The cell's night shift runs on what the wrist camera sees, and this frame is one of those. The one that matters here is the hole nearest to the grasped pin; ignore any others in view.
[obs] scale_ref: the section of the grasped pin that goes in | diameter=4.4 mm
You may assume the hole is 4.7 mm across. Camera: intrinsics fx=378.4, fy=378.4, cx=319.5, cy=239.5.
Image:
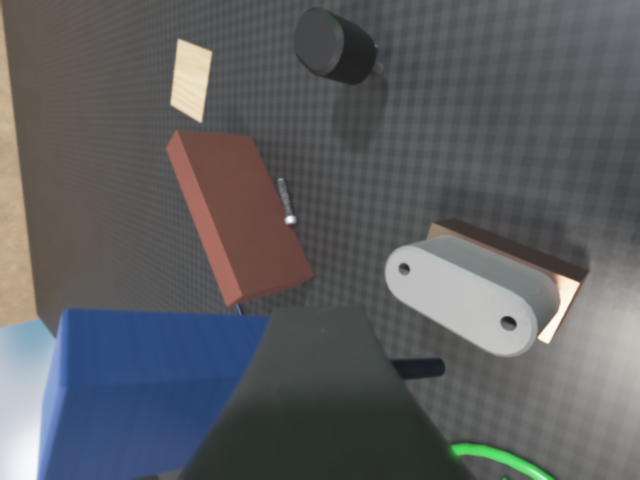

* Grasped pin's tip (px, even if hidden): [438, 366]
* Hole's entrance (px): [508, 323]
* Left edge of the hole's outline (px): [500, 321]
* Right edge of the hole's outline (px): [516, 325]
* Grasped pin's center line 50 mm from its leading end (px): [232, 381]
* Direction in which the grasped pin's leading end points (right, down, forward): [0.79, 0.15, 0.59]
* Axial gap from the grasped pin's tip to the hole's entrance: 42.0 mm
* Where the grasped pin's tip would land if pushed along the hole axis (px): [499, 315]
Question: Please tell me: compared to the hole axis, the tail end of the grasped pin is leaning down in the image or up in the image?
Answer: Up
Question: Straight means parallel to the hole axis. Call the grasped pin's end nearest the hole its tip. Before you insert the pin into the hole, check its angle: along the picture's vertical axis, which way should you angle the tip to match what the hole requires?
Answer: Up
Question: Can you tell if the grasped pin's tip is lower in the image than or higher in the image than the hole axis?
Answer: Higher
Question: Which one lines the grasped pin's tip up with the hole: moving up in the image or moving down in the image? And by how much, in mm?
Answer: Down, 1.8 mm
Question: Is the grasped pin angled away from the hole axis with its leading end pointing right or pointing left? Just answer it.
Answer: Right
